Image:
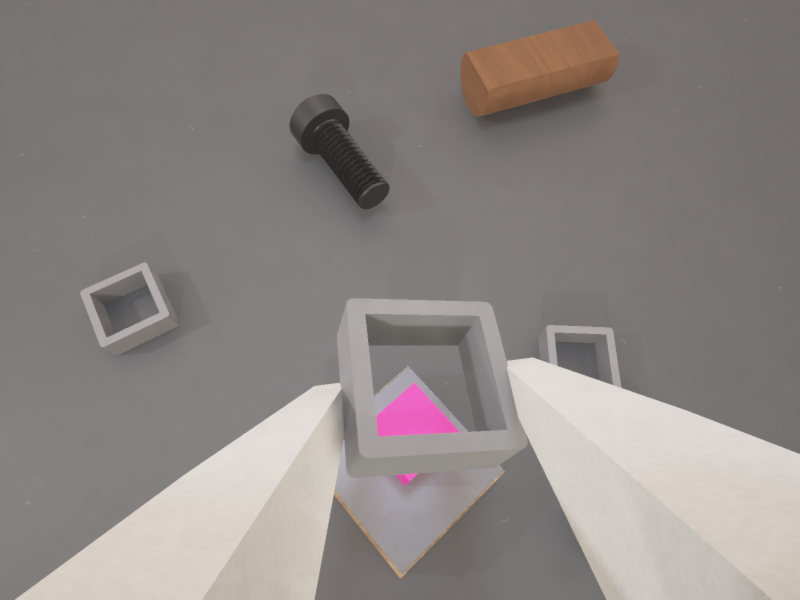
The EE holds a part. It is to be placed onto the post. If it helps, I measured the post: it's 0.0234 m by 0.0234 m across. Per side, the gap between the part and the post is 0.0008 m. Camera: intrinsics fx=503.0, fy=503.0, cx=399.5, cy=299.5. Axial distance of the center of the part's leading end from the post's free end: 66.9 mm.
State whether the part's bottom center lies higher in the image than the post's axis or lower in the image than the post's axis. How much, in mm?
2.7 mm lower
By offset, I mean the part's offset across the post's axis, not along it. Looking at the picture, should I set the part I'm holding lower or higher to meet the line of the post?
higher
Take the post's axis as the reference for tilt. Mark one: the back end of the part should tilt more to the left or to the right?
left
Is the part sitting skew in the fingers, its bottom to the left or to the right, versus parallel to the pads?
Left
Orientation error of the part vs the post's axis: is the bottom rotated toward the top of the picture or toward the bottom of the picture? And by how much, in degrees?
11 degrees down
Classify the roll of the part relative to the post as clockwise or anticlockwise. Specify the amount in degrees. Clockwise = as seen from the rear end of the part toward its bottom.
36 degrees clockwise
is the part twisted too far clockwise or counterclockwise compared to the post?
clockwise
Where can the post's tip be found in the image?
(412, 429)
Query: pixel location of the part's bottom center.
(415, 396)
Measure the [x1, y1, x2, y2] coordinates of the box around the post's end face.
[363, 382, 460, 481]
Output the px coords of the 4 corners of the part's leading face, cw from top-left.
(336, 330), (469, 332), (500, 467), (346, 479)
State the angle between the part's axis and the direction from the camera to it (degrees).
28
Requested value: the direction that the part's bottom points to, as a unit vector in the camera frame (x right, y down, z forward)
[-0.25, 0.54, 0.81]
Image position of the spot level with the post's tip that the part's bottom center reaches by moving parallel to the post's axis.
(401, 438)
